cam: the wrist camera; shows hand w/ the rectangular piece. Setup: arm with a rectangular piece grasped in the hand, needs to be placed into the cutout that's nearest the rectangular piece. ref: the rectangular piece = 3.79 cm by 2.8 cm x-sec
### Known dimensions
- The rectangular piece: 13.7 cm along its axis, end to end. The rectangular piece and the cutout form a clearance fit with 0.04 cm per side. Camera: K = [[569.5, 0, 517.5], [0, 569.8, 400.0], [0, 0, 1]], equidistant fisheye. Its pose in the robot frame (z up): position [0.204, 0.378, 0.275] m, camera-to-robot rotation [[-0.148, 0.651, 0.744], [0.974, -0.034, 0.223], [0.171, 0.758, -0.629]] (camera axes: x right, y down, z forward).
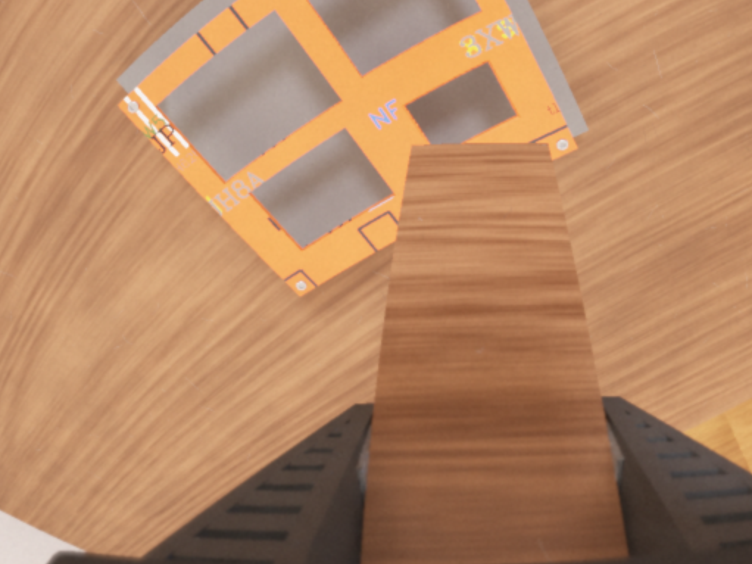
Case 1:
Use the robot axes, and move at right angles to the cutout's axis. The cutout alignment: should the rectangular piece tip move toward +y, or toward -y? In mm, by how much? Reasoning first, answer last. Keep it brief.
Move to the right ≈ 0.4 mm, along [-0.33, 0.95, 0.00]
Move further from the camera ≈ 8.1 mm, along [0.95, 0.33, 0.00]
y: 0.4 × 0.95 + 8.1 × 0.33 = 3.1 mm
Final answer: +y, 3.1 mm
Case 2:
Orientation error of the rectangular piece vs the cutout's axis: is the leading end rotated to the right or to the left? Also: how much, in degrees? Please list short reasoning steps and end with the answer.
Leading end at (480, 184)
50 mm back along its center line: (483, 301)
If it were straight, that would be at (507, 289)
The difference has a component of 26.1 px to the left
At about 4.44 px/mm, that's 26.1 / 4.44 = 5.9 mm
Its tail end leans asin(5.9 / 50) = 7° that way, so its leading end points to the right
Final answer: Right, 7 deg
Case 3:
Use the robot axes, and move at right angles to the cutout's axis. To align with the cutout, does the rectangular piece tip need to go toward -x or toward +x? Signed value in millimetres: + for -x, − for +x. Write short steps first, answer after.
Move to the right ≈ 0.4 mm, along [-0.33, 0.95, 0.00]
Move further from the camera ≈ 8.1 mm, along [0.95, 0.33, 0.00]
x: 0.4 × -0.33 + 8.1 × 0.95 = 7.6 mm
Final answer: -7.6
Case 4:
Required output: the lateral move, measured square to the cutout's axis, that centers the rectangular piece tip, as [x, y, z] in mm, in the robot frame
[7.5, 3.0, 0.0]
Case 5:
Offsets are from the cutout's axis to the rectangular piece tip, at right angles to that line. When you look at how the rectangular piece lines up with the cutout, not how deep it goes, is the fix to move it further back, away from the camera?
Yes
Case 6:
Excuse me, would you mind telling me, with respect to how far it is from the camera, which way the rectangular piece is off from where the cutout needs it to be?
Too near the camera
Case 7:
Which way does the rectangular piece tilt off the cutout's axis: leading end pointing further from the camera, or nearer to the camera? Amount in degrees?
Nearer, 2 deg
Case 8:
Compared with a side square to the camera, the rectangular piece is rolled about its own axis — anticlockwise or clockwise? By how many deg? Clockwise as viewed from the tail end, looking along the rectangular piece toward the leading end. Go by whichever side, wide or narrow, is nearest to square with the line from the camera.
Clockwise, 1 deg
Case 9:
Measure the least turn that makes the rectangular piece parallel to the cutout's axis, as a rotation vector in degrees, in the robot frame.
[-6, -4, 0]
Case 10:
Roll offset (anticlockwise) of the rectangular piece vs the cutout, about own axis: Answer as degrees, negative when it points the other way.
-27
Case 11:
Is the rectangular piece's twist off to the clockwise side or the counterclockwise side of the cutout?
clockwise
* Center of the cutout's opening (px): (462, 111)
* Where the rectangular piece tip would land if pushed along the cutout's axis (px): (456, 94)
